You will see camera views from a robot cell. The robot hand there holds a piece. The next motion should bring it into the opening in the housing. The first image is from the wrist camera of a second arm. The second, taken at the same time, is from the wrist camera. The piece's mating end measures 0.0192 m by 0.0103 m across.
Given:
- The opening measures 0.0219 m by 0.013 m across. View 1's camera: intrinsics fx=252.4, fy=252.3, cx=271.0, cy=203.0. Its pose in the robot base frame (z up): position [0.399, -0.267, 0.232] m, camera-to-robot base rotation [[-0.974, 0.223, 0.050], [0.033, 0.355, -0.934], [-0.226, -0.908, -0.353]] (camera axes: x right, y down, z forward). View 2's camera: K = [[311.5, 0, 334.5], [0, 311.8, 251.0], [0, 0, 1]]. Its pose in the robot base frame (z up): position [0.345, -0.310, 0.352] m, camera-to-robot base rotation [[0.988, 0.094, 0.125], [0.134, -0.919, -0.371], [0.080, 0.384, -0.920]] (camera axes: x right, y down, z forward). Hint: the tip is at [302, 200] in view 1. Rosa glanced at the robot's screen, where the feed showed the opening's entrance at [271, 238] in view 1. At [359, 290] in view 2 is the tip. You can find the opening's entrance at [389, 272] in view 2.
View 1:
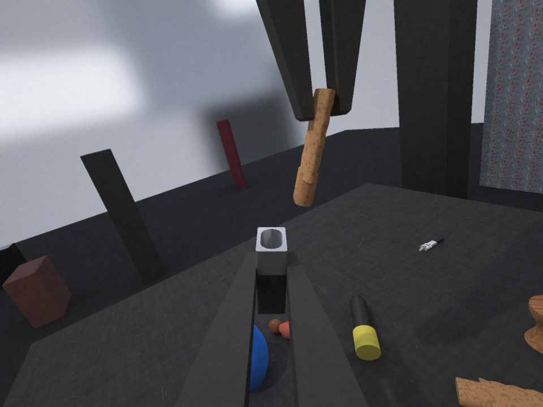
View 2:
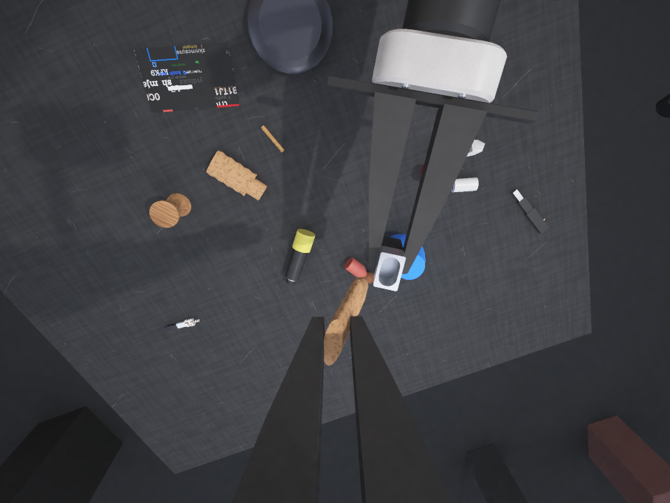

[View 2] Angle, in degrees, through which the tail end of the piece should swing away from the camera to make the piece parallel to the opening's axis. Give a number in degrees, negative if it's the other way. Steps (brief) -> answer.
Tip at [359, 290]
50 mm back along its center line: [338, 331]
If it were straight, that would be at [353, 331]
The difference has a component of 1.9 px further from the camera
At about 1.75 px/mm, that's 1.9 / 1.75 = 1.1 mm
Its tail end leans asin(1.1 / 50) = 1° that way, so its tip points nearer to the camera
Answer: -1

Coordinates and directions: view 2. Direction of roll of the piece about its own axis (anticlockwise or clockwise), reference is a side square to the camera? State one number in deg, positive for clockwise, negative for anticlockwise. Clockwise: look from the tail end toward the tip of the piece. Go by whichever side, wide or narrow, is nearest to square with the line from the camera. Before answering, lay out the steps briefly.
Across its tip, its midline runs from [352, 288] to [366, 292]
Square to the camera, that would run from [352, 286] to [366, 293]
So it's rolled about 12° anticlockwise
Answer: -12

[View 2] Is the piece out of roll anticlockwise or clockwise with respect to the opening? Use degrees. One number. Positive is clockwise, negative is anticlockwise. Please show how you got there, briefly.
Across its tip, its midline runs from [352, 288] to [366, 292]
Matched to the opening, that would run from [352, 288] to [366, 292]
So it's rolled about 0°
Answer: 0

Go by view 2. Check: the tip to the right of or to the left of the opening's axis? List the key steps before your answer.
Tip at [359, 290], opening at [389, 272]
Gap along the axis ≈ 20.2 mm
Pushed straight in, it lands at [360, 278]
Its miss has a component of 28.0 px to the left
Scale that way ≈ 1.43 px/mm
Offset = 28.0 / 1.43 = 19.6 mm
Answer: left

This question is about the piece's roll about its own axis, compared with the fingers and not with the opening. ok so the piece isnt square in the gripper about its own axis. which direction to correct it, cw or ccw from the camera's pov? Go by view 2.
ccw

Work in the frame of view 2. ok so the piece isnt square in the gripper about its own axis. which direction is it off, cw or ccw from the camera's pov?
cw

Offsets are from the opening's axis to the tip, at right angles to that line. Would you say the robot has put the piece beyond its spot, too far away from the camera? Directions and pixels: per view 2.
Yes

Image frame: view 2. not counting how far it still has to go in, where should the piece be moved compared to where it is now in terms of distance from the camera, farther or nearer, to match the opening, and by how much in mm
nearer, 5.9 mm
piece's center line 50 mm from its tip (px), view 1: [320, 112]
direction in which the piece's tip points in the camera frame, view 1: [-0.14, 0.92, 0.37]
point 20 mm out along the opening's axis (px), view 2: [390, 283]
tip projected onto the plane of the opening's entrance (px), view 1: [300, 230]

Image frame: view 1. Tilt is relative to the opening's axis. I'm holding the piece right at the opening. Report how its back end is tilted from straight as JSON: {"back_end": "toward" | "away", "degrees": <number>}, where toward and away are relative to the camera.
{"back_end": "away", "degrees": 3}

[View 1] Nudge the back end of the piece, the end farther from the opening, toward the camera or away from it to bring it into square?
Toward the camera
